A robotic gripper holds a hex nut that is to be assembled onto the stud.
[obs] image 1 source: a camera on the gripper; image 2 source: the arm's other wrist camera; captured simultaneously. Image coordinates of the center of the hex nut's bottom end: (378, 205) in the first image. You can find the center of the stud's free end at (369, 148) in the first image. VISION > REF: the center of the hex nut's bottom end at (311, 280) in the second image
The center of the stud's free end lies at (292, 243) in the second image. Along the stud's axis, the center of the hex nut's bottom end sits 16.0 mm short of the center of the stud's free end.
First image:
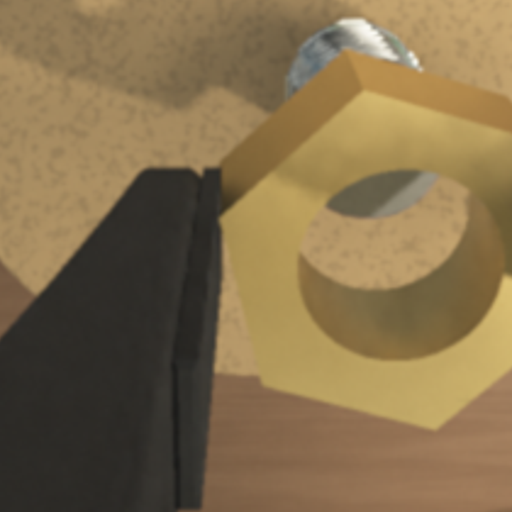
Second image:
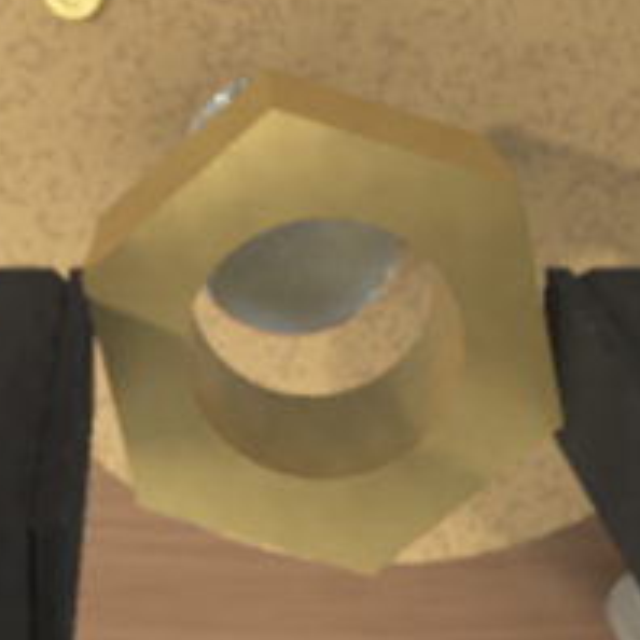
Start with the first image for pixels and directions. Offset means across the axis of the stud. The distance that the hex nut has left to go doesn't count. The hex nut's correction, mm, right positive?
0.7 mm

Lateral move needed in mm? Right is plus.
0.7 mm

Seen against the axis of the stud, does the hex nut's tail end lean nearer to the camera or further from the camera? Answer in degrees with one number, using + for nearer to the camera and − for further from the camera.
-2

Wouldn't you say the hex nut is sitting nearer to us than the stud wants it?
No

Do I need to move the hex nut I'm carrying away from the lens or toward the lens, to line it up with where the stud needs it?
I need to move it toward the lens.

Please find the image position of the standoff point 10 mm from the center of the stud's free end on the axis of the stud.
(376, 173)

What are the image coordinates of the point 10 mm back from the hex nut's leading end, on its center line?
(391, 240)

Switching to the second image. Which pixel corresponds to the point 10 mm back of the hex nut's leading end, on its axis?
(318, 320)

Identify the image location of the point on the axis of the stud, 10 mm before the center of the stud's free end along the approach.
(302, 277)

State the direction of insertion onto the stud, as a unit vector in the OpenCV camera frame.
[0.00, -0.28, 0.96]

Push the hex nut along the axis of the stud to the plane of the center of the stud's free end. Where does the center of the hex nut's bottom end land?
(295, 225)

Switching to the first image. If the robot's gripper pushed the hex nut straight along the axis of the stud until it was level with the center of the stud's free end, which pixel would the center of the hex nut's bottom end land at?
(367, 161)
